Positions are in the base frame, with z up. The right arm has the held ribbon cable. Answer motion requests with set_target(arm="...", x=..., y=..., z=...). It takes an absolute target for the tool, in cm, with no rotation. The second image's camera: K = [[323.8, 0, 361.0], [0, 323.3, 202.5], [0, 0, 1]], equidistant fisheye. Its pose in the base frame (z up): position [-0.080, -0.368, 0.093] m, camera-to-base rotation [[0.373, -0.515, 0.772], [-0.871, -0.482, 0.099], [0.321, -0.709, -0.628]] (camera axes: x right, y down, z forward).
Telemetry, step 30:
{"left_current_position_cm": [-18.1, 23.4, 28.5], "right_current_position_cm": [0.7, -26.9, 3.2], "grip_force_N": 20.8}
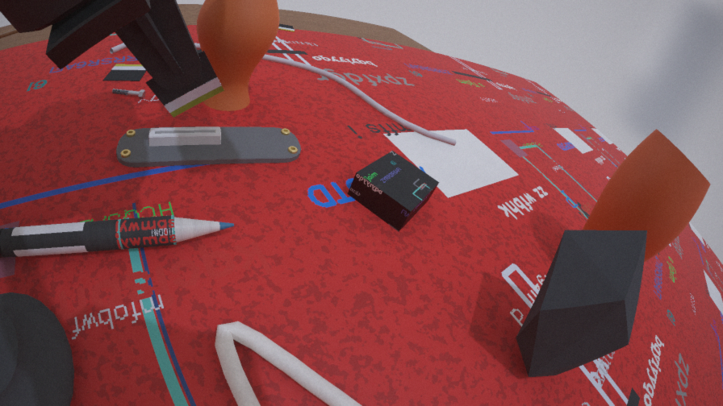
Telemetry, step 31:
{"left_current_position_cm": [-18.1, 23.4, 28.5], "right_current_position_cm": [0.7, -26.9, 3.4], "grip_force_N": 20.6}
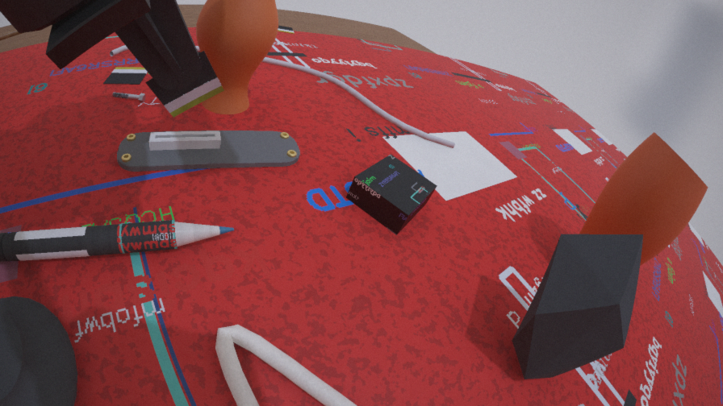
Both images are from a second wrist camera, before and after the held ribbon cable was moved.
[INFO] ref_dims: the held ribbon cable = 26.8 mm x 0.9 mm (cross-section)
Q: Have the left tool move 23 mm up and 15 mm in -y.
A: set_target(arm="left", x=-18.1, y=21.9, z=30.8)

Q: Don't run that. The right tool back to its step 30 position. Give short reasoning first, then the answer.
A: Now at [0.7, -26.9, 3.4]
Move by [0.0, 0.0, -0.2]
x: 0.7 + 0.0 = 0.7
y: -26.9 + 0.0 = -26.9
z: 3.4 - 0.2 = 3.2
=> set_target(arm="right", x=0.7, y=-26.9, z=3.2)

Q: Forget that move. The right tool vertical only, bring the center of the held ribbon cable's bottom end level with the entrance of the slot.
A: set_target(arm="right", x=0.7, y=-26.9, z=2.3)

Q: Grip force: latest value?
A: 20.6 N
